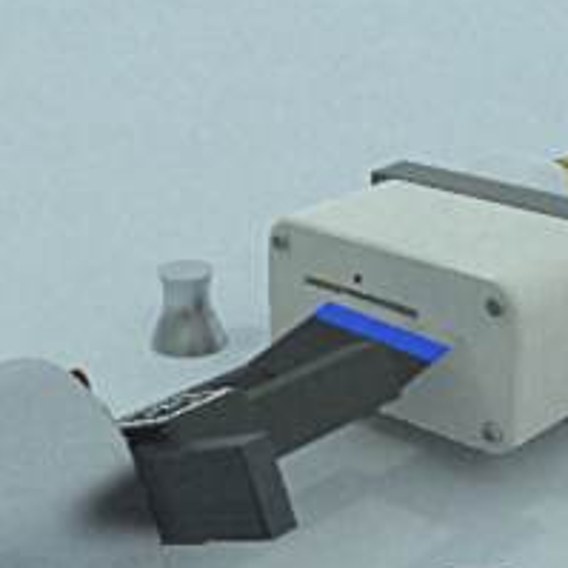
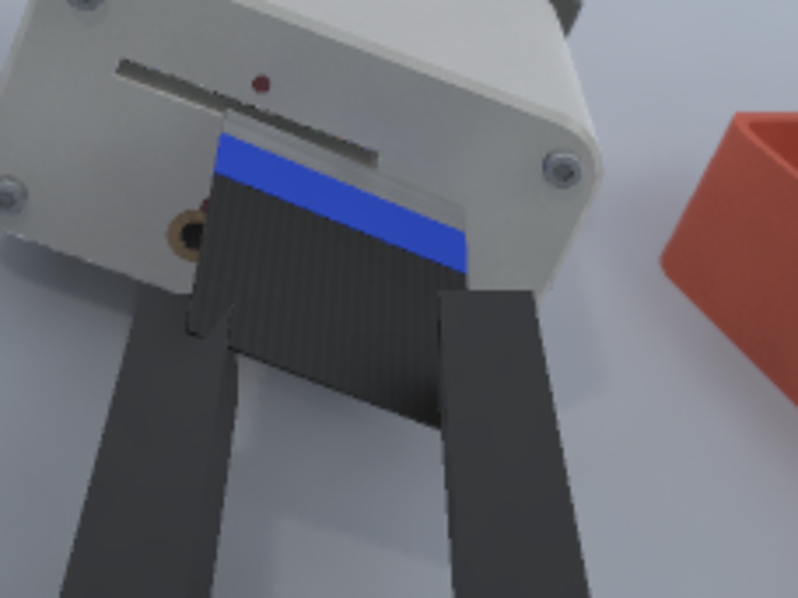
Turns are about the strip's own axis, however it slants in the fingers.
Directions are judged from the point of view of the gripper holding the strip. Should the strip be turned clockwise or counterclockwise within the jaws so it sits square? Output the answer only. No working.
counterclockwise

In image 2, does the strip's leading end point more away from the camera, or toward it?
away

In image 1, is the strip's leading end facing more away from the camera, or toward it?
away
